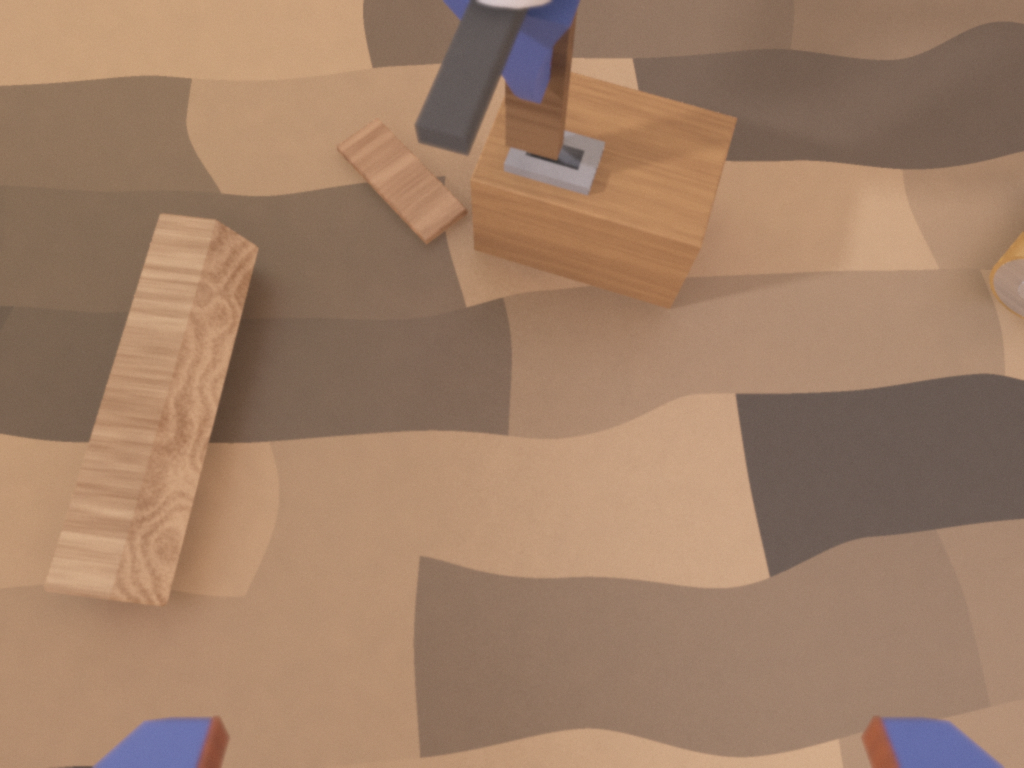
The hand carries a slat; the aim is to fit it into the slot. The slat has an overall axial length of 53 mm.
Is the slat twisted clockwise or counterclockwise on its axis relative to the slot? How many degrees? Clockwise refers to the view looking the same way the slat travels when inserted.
0°
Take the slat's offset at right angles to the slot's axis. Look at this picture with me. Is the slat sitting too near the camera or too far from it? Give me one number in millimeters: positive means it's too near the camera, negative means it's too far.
+5.2 mm
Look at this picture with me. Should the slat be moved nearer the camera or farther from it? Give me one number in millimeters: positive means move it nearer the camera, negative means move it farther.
-5.2 mm
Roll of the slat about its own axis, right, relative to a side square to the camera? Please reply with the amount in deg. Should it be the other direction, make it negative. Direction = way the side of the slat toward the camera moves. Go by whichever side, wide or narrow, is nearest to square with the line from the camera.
-15
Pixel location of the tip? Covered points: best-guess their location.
(534, 144)
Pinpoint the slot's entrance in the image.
(555, 152)
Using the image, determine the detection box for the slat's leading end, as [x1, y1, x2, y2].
[505, 129, 563, 160]
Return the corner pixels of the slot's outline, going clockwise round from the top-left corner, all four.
(532, 135), (584, 150), (578, 170), (525, 155)
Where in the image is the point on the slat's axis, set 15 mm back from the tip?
(536, 111)
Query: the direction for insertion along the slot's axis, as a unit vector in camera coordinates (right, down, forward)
[-0.02, 0.32, 0.95]
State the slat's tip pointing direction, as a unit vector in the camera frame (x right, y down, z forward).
[0.00, 0.34, 0.94]
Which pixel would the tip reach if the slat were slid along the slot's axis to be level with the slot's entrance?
(532, 164)
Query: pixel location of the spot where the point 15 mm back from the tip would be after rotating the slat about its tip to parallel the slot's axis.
(536, 112)
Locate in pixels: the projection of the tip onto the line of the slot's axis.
(557, 132)
